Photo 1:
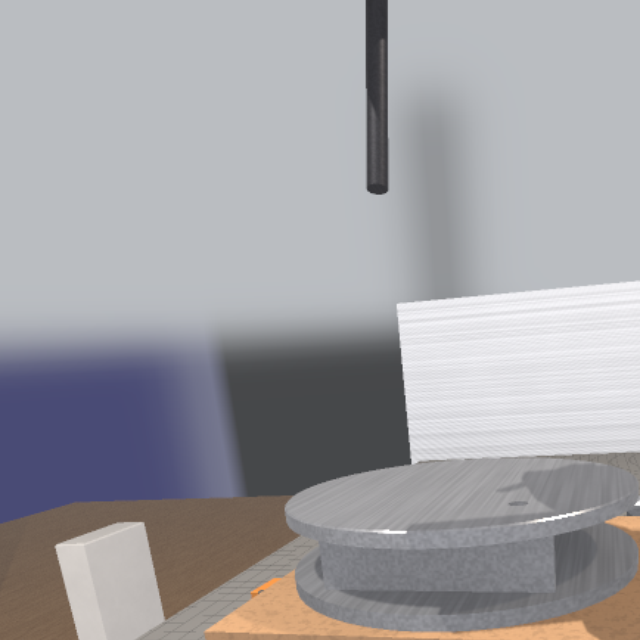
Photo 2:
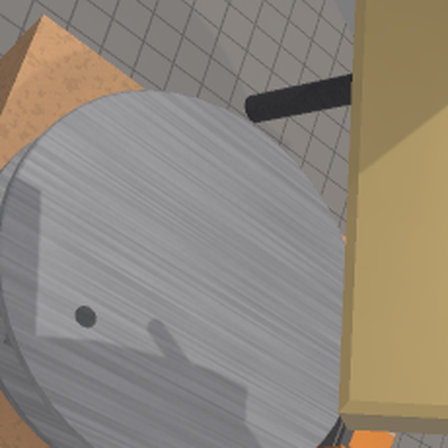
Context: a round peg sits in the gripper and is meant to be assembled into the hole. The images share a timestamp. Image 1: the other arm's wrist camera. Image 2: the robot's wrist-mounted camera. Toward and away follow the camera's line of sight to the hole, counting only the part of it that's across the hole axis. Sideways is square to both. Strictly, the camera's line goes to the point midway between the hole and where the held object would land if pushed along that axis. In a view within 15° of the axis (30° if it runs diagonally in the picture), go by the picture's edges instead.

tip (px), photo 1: (377, 189)
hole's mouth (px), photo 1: (518, 503)
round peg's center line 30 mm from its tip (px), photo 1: (376, 27)
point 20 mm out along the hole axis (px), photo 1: (513, 412)
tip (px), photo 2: (254, 109)
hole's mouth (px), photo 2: (85, 316)
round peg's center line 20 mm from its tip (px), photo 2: (343, 90)
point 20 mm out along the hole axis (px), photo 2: (126, 300)
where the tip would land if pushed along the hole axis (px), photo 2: (95, 203)
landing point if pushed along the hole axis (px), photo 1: (408, 512)
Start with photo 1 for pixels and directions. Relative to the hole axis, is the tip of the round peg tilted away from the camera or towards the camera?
towards
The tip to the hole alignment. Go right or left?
right
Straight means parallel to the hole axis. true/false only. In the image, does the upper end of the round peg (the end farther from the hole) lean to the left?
false
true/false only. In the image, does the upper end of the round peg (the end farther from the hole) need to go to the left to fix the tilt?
true
